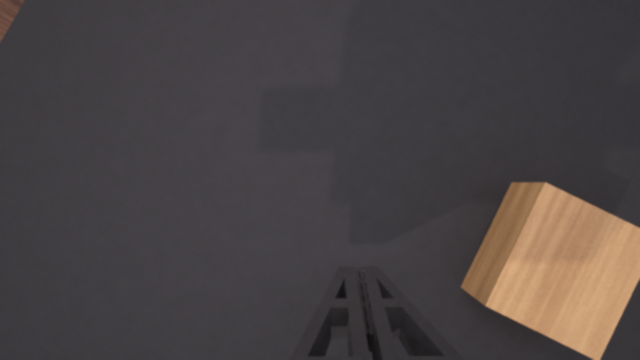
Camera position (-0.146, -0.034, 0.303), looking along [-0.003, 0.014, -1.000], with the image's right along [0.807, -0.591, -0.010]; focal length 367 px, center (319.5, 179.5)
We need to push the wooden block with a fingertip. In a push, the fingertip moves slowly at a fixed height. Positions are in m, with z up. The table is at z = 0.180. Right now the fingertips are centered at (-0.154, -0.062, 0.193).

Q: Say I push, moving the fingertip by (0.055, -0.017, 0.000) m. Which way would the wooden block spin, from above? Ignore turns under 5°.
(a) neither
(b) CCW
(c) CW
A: c

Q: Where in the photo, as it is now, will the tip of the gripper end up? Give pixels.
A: (539, 212)

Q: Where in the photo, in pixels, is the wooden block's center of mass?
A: (551, 264)

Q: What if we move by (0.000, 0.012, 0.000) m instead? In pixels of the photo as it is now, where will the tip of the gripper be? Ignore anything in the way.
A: (334, 242)

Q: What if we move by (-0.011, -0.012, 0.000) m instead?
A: (351, 328)
